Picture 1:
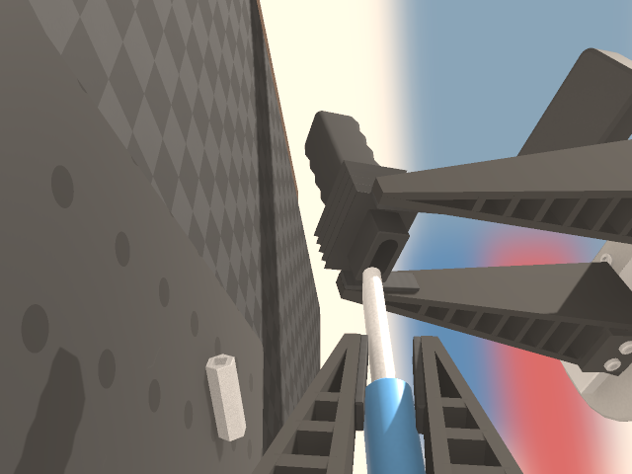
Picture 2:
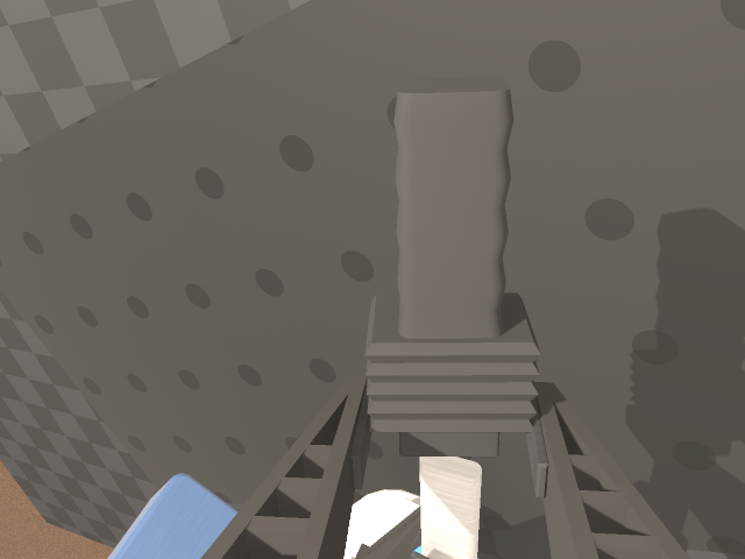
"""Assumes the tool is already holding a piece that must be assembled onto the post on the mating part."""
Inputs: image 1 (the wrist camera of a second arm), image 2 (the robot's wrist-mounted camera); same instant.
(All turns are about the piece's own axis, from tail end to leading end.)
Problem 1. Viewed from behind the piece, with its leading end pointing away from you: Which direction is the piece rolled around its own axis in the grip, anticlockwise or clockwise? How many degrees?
3.2° anticlockwise

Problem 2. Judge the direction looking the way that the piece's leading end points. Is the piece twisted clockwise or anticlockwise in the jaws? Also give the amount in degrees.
3.2° anticlockwise

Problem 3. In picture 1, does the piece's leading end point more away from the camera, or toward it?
toward

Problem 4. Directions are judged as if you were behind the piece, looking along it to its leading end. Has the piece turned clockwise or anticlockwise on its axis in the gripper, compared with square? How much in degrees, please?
3.2° anticlockwise

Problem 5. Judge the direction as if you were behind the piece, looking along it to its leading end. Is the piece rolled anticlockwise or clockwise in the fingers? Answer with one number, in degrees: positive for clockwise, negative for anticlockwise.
-3.2
